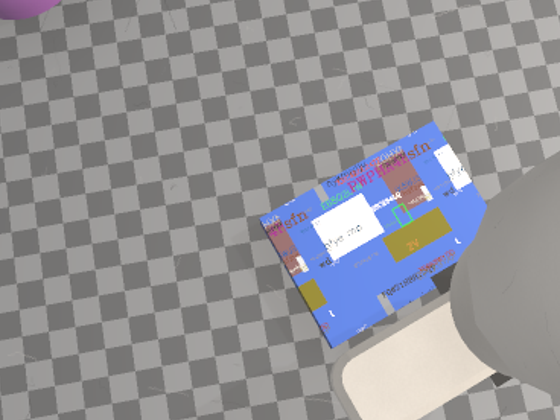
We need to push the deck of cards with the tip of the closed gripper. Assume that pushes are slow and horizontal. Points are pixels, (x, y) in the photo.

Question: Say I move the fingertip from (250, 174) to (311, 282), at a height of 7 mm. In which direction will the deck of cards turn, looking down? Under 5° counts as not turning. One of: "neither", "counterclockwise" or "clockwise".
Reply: counterclockwise
